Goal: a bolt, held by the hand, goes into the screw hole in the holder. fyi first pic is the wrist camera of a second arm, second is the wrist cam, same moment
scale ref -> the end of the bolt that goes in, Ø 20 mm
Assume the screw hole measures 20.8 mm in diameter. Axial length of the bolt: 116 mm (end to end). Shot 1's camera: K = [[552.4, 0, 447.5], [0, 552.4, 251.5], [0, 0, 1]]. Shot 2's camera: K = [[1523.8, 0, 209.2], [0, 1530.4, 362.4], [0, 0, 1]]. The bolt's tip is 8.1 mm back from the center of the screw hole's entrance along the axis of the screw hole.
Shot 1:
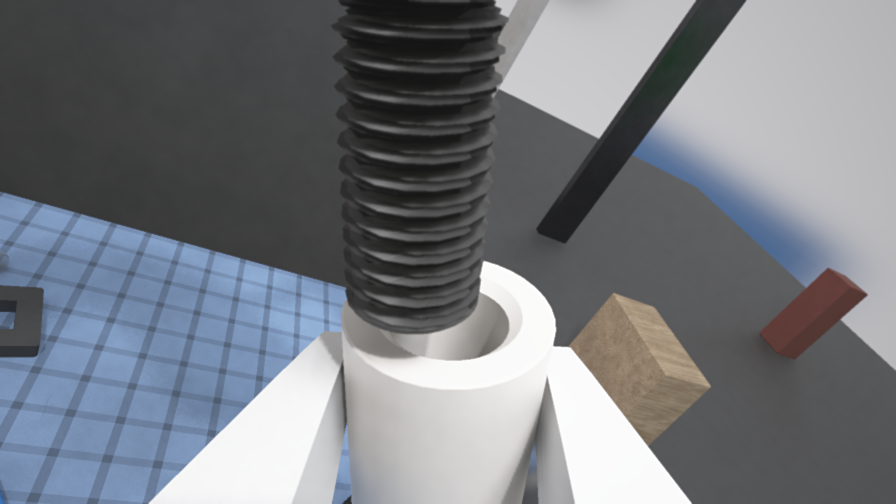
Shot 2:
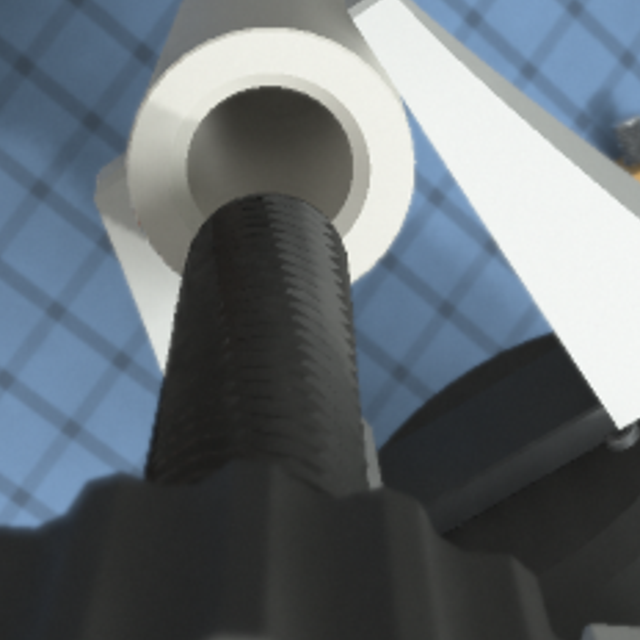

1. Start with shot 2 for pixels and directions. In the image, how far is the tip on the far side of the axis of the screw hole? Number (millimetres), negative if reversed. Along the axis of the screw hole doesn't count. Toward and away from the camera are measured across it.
9.3
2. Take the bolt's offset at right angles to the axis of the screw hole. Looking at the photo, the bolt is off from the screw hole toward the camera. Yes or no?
No
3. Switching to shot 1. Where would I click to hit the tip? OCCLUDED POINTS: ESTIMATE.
(413, 295)
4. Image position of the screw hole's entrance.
(448, 310)
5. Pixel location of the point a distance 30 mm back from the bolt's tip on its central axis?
(418, 91)
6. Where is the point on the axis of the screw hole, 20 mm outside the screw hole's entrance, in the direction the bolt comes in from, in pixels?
(456, 202)
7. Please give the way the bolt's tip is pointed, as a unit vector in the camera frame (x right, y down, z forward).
[-0.05, 0.86, 0.51]
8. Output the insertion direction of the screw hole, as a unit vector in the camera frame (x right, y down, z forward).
[-0.05, 0.86, 0.51]
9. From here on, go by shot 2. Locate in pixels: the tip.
(267, 267)
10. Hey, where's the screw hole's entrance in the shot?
(269, 173)
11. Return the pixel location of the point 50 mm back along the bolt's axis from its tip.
(256, 455)
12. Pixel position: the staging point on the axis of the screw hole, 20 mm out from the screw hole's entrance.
(265, 224)
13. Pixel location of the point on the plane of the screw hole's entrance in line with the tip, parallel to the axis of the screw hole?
(269, 246)
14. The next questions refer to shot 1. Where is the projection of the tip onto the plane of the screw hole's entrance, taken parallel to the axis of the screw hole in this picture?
(412, 337)
